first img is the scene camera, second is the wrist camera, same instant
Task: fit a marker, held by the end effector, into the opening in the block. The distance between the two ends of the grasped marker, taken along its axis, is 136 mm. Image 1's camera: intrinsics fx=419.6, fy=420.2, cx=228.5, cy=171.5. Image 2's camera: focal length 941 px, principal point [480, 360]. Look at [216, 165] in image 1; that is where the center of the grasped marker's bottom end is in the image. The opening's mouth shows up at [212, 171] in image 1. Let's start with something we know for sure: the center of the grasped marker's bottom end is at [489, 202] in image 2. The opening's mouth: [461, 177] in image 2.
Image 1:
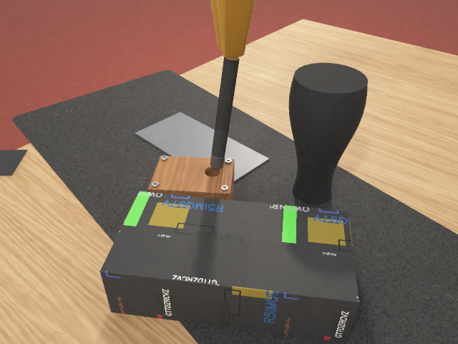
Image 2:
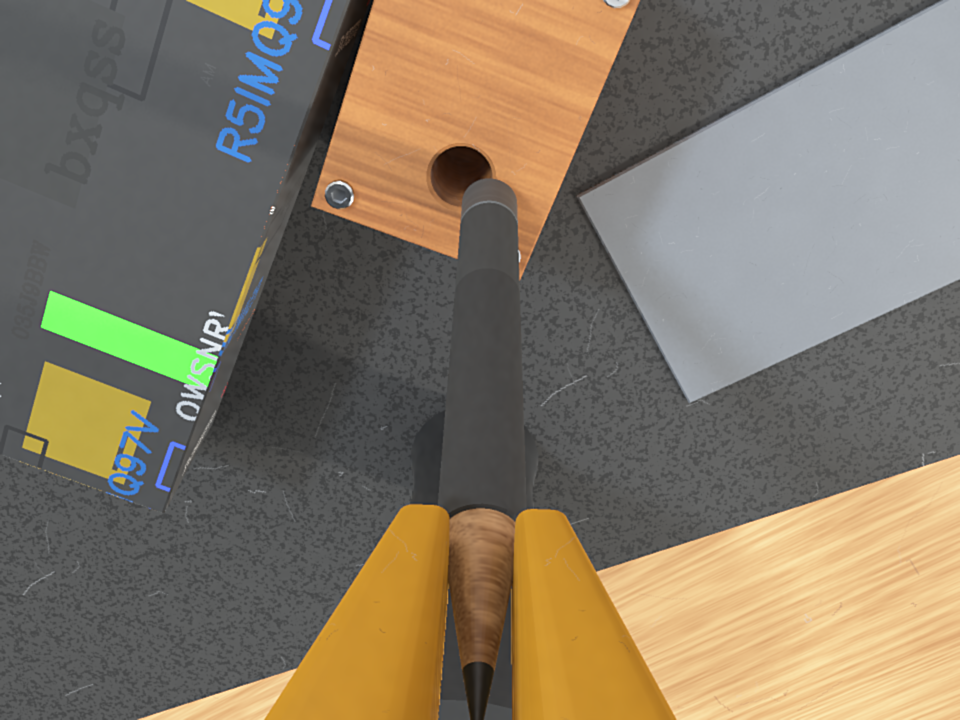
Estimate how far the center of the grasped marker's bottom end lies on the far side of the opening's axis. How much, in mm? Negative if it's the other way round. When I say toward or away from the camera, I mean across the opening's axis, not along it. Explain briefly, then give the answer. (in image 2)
Image 2: leading end at [489, 202], opening at [461, 177]
Image 1: leading end at [216, 165], opening at [212, 171]
Let g be the gap along the axis, d the offset away from image 2's camera, and s the offset to the right in image 2
s ≈ 7.1 mm
In image 2 it looks 4.5 mm out along the axis: 0.28 g + 0.96 d - 0.05 s = 4.5
In image 1 it looks 5.3 mm out along the axis: 0.8 g + 0.08 d + 0.6 s = 5.3
Solving: g = 0.8 mm, d = 4.8 mm
Final answer: 4.8
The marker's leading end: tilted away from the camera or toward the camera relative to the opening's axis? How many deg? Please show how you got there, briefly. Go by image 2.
If it were straight, the marker would be seen about 18° from end-on
It's seen about 25° from end-on
Its back end leans 25 - 18 = 7° away from the camera, so its leading end points toward the camera
Final answer: toward, 7°
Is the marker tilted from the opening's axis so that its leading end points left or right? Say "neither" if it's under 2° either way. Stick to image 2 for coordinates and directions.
neither
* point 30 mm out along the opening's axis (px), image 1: [212, 144]
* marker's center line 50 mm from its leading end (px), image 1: [223, 119]
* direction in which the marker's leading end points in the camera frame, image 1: [-0.13, 0.82, 0.56]
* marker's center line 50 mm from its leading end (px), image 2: [486, 317]
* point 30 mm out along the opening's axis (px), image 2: [454, 219]
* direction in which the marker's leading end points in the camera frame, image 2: [0.02, -0.57, 0.82]
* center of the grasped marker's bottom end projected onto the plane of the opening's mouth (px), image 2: [489, 201]
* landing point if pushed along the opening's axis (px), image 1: [216, 166]
